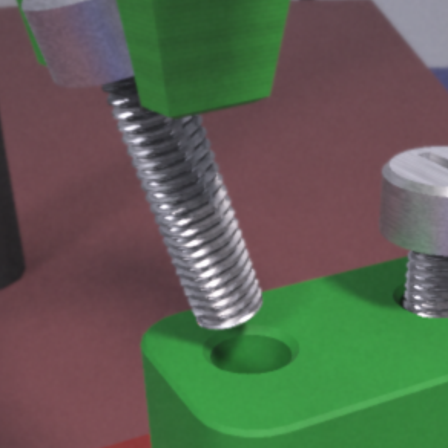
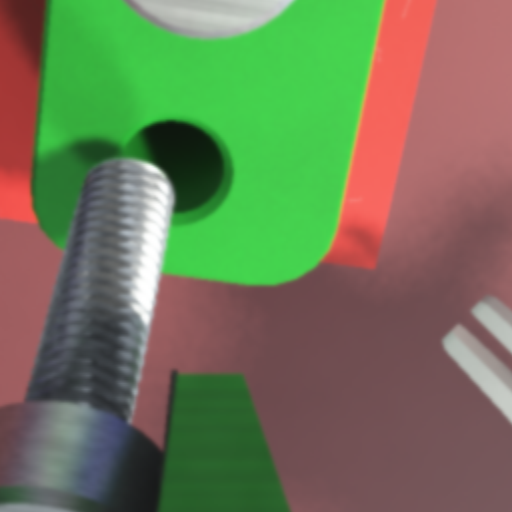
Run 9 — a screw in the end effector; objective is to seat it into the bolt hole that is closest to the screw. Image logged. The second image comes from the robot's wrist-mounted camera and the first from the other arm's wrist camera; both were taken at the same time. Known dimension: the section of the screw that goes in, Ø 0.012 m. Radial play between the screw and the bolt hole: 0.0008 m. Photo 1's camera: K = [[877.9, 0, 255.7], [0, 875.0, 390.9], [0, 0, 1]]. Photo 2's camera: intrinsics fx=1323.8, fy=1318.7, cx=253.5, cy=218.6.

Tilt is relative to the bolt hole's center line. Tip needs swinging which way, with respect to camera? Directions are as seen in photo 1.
Toward the camera.
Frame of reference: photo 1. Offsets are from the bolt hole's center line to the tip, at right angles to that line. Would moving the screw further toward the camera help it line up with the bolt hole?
Yes
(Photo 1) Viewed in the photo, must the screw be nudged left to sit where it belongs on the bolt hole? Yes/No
No
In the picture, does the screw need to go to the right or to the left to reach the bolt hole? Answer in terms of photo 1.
It needs to go to the right.
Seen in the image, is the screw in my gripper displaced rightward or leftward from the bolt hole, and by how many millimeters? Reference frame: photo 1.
Leftward, 3 mm
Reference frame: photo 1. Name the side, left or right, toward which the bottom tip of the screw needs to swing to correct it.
left
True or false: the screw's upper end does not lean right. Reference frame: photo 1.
true
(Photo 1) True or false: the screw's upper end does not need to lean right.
false
